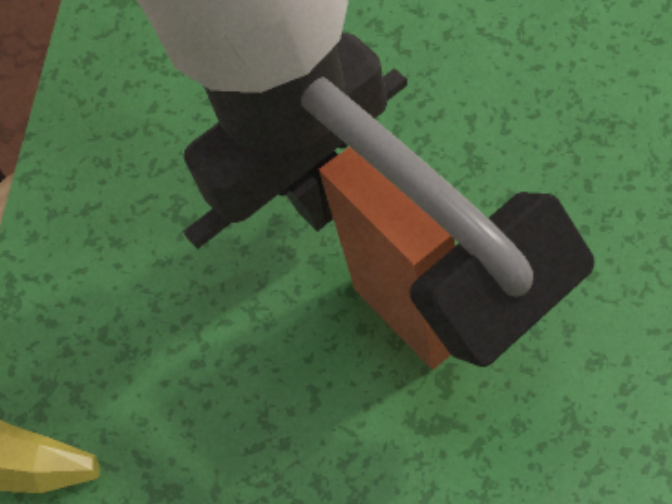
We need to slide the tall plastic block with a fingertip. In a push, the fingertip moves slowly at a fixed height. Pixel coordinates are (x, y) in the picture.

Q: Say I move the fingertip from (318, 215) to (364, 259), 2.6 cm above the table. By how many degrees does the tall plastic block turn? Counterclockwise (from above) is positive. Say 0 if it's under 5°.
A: 0
